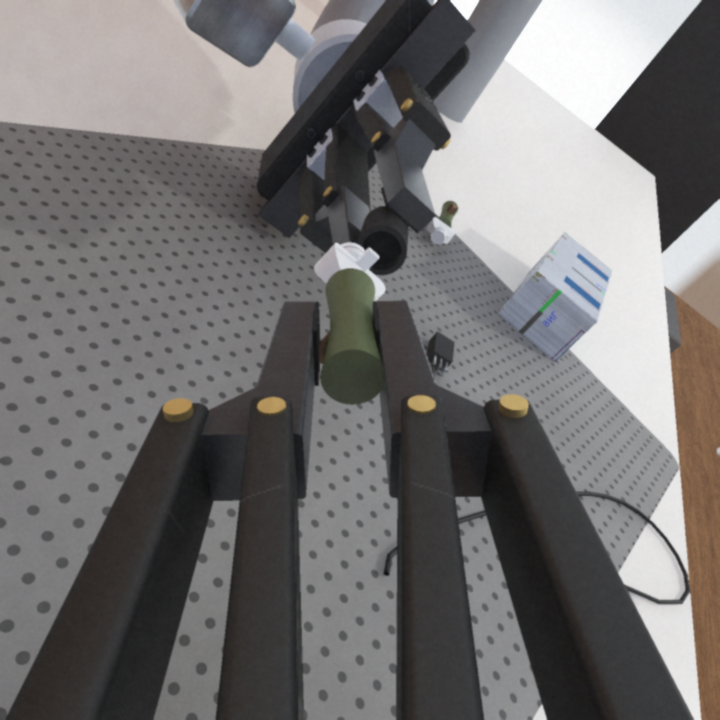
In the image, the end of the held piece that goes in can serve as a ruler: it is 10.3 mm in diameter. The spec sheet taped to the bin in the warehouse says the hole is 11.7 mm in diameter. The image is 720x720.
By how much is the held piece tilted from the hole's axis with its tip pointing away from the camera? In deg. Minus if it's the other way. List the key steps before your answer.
If it were straight, the held piece would be seen about 19° from end-on
It's seen about 21° from end-on
Its rear end leans 21 - 19 = 2° further from the camera, so its tip points nearer to the camera
=> -2
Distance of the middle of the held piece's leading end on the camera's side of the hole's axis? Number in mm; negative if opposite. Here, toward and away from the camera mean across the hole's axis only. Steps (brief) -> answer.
Tip at x=349, y=258, hole at x=381, y=250
Gap along the axis ≈ 2.2 mm
Pushed straight in, it lands at x=350, y=256
Its miss has a component of 13.6 px further from the camera
Scale that way ≈ 3.29 px/mm
Offset = 13.6 / 3.29 = 4.1 mm
=> -4.1
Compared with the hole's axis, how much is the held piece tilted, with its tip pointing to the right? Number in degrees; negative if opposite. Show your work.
Tip at x=349, y=258
50 mm back along its center line: x=351, y=342
If it were straight, that would be at x=325, y=332
The difference has a component of 28.4 px to the right
At about 4.6 px/mm, that's 28.4 / 4.6 = 6.2 mm
Its rear end leans asin(6.2 / 50) = 7° that way, so its tip points to the left
=> -7
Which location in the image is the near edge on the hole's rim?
x=386, y=231
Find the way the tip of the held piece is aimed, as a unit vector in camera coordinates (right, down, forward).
[-0.03, -0.51, 0.86]
